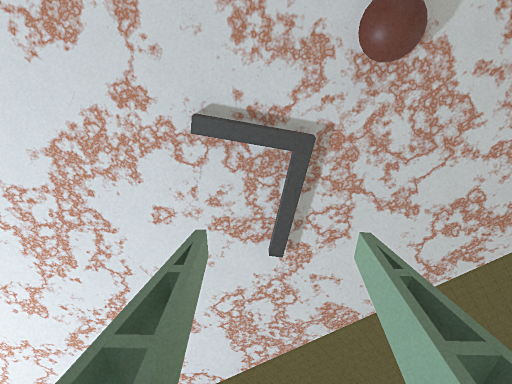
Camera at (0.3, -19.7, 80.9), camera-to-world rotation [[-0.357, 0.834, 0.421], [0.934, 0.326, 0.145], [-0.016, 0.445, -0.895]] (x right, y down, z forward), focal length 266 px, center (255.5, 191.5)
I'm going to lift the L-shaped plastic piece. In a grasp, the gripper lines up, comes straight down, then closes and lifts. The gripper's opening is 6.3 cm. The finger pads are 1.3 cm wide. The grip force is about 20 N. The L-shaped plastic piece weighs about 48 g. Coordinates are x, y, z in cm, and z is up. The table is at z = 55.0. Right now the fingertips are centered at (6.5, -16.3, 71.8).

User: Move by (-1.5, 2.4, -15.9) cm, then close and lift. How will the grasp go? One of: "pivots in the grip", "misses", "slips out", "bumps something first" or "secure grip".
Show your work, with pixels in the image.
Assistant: Open fingertips: (266, 135) and (332, 136)
Their height above the table: 0.9 cm
Way in: a finger hits the L-shaped plastic piece at (261, 129).
Answer: bumps something first
